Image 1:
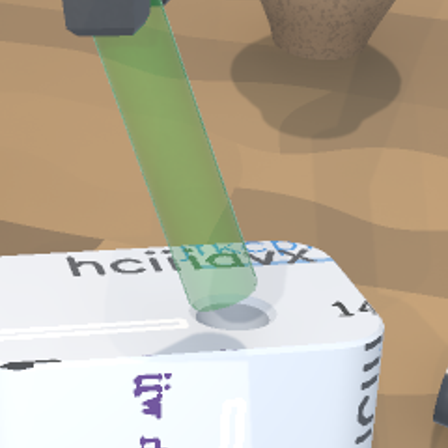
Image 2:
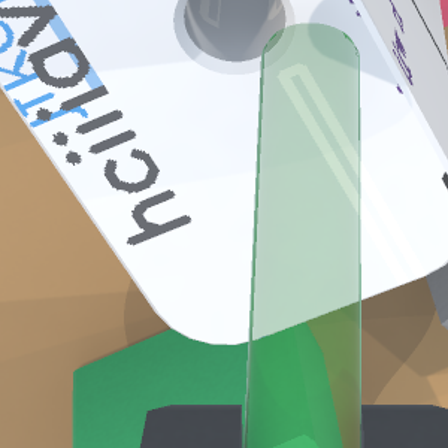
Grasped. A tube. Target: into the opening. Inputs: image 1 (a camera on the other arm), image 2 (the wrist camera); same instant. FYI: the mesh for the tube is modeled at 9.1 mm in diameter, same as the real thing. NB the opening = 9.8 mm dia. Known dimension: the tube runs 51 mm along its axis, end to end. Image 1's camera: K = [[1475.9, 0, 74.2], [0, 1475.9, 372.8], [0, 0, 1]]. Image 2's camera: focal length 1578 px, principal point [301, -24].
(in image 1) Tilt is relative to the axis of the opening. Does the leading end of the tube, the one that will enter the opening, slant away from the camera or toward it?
toward
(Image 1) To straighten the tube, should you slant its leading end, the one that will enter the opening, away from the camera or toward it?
away
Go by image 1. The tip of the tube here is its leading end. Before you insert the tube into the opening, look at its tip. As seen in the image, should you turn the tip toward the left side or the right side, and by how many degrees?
The left side, 21 degrees
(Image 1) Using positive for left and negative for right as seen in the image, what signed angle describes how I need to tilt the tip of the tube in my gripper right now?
21°
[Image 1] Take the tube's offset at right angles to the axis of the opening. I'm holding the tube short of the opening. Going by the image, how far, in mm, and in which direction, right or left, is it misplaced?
1.1 mm, left
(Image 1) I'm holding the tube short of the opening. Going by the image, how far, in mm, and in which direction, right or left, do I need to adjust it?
1.1 mm, right
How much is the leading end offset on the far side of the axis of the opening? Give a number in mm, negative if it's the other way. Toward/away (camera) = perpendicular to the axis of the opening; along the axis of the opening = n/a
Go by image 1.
-7.2
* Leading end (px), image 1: [225, 297]
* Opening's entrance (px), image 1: [232, 311]
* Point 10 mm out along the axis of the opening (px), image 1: [236, 241]
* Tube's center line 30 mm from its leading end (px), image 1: [146, 74]
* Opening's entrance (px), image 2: [234, 23]
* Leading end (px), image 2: [310, 50]
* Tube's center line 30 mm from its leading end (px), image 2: [304, 348]
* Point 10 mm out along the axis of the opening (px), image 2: [229, 79]
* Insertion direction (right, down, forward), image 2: [0.00, -0.48, 0.88]
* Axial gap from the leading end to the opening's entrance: 5.3 mm
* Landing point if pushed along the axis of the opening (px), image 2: [310, 21]
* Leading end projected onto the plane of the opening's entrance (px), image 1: [223, 334]
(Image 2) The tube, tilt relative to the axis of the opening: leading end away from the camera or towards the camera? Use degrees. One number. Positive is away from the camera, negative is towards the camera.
-22
